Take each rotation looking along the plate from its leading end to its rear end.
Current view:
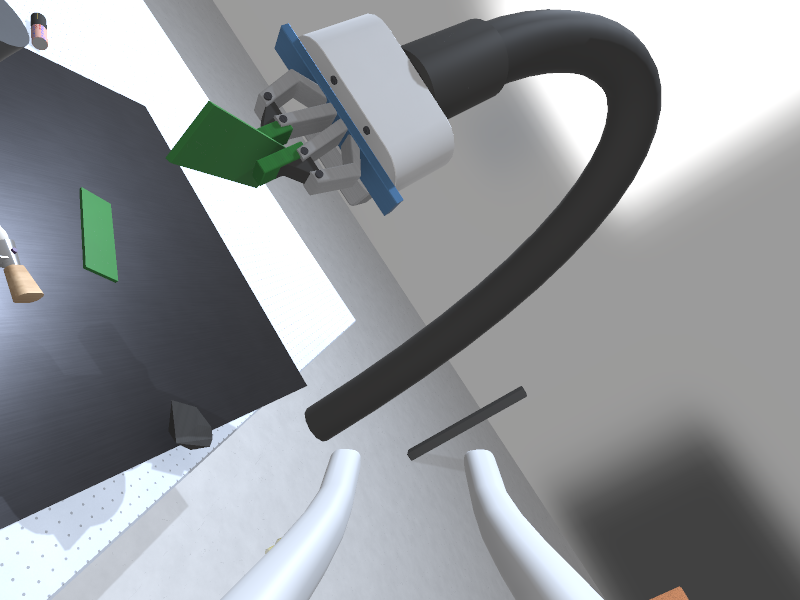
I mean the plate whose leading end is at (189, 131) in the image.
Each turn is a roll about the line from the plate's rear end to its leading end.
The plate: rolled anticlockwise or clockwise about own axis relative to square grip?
anticlockwise
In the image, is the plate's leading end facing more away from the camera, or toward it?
toward
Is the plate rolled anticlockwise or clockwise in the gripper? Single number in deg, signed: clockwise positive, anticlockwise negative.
-15.4
